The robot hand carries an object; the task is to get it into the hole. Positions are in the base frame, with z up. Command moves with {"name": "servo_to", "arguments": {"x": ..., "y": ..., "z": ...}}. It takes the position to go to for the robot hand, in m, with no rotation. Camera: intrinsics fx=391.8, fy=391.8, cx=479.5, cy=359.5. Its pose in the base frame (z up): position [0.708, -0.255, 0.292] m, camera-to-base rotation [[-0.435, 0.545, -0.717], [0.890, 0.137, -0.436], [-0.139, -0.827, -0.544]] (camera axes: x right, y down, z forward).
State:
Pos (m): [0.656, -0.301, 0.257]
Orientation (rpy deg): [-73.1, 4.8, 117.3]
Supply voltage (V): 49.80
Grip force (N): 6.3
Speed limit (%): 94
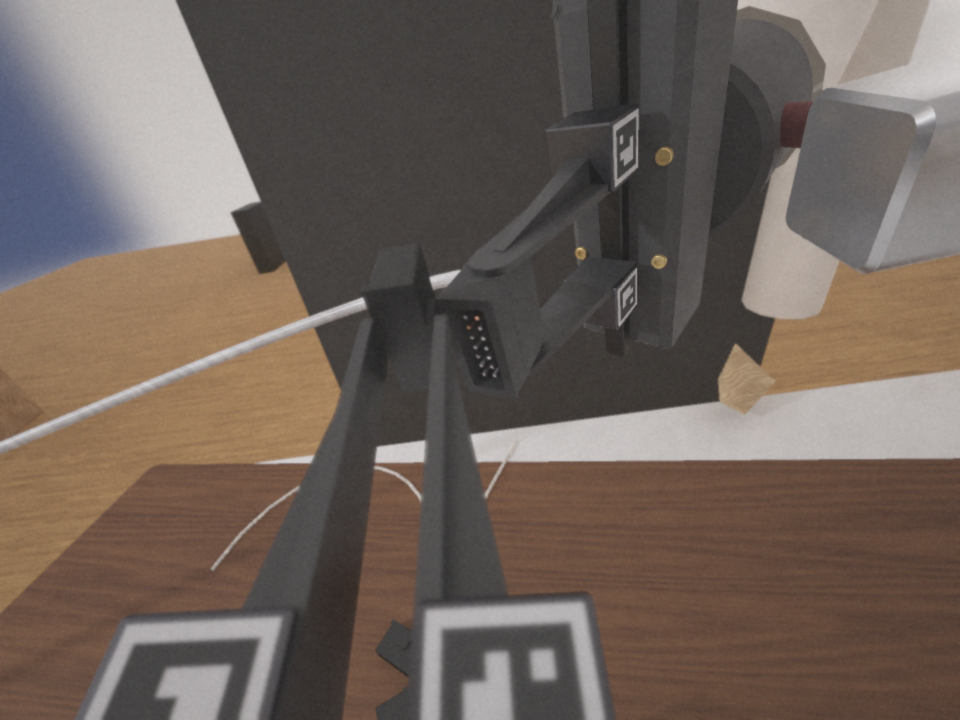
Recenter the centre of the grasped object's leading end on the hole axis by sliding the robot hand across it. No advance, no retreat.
{"name": "servo_to", "arguments": {"x": 0.654, "y": -0.291, "z": 0.240}}
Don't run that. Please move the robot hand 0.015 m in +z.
{"name": "servo_to", "arguments": {"x": 0.656, "y": -0.301, "z": 0.272}}
